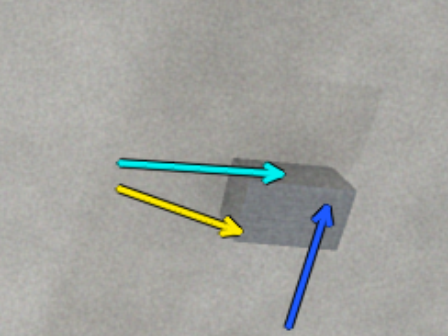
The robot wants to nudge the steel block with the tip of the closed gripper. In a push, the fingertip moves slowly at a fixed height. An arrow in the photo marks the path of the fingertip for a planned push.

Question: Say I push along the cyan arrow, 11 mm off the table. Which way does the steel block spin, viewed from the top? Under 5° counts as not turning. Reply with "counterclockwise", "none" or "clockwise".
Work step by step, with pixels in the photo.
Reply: The push goes from (120, 163) to (280, 173).
In the photo, it goes mostly right.
The center of mass is at (284, 203).
The push's line passes above the center of mass.
Pushing right, above the center of mass, turns it clockwise.
Answer: clockwise
